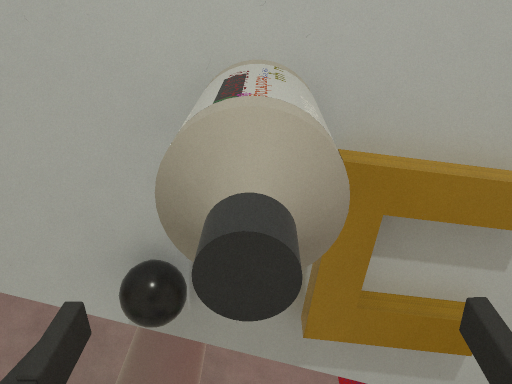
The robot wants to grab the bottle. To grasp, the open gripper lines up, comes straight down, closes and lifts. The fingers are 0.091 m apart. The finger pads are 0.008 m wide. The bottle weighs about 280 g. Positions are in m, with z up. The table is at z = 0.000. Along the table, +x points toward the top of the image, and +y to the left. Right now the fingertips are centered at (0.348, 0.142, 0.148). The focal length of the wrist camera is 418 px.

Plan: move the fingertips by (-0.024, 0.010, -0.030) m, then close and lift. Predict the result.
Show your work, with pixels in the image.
Open fingertips: (106, 309) and (378, 306)
Their height above the table: 0.118 m
Way in: clear.
Between the pads: nothing. They close 0.011 m short of it.
Answer: The fingers miss it, and close on air.
